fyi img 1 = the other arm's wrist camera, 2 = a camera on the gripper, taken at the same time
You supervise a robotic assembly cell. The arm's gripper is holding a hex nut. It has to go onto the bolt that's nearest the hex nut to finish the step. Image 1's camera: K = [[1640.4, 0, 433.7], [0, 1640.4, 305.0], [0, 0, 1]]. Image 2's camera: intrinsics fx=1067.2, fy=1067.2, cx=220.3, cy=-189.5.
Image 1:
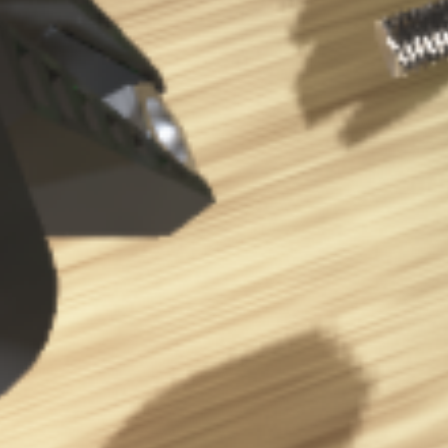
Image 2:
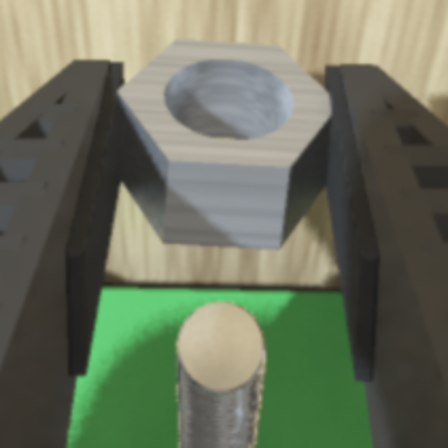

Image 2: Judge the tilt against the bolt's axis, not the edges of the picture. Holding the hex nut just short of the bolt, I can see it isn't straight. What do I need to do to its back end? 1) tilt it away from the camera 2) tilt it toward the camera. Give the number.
2

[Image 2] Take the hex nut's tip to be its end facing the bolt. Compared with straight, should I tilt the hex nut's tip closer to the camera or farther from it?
Farther from the camera.

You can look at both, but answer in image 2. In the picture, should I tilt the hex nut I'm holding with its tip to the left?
No

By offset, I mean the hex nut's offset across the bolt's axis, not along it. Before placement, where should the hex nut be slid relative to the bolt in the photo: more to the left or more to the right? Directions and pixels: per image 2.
It should be slid more to the right.

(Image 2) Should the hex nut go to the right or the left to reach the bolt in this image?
The right
